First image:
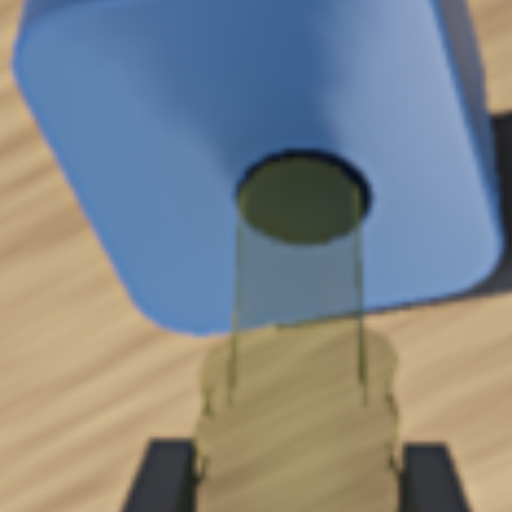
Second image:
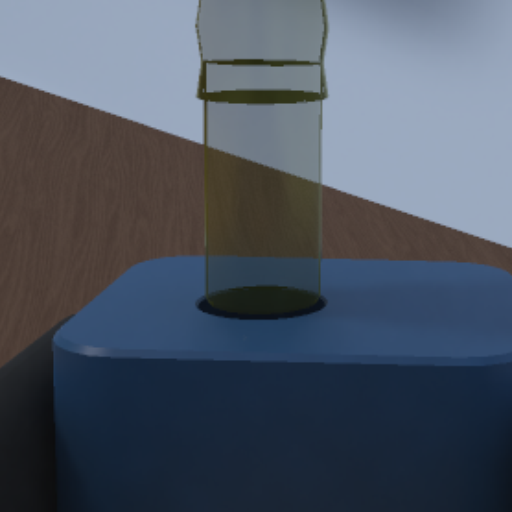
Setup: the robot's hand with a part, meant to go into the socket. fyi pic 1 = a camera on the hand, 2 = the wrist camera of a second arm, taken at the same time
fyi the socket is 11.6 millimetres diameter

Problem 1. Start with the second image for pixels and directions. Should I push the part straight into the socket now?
Yes. It's lined up and straight, so slide it straight in.
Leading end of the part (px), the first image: (299, 200)
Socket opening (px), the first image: (304, 199)
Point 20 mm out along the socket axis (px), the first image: (300, 378)
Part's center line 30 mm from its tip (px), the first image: (296, 487)
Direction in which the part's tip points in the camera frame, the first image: [0.00, -0.71, 0.71]
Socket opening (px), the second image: (261, 302)
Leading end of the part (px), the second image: (263, 299)
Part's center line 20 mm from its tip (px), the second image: (263, 82)
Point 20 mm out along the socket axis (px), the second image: (262, 84)
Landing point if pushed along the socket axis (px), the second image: (263, 301)
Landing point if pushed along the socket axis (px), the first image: (299, 199)
